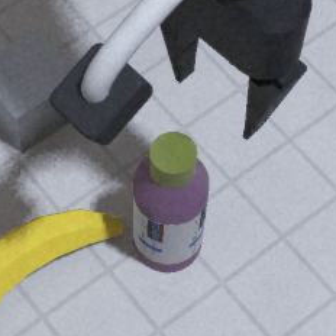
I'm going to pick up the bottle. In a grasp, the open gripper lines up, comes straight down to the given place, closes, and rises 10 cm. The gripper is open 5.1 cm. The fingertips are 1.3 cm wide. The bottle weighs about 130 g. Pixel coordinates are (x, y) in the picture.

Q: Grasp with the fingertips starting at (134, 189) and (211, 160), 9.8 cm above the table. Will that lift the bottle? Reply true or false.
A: true
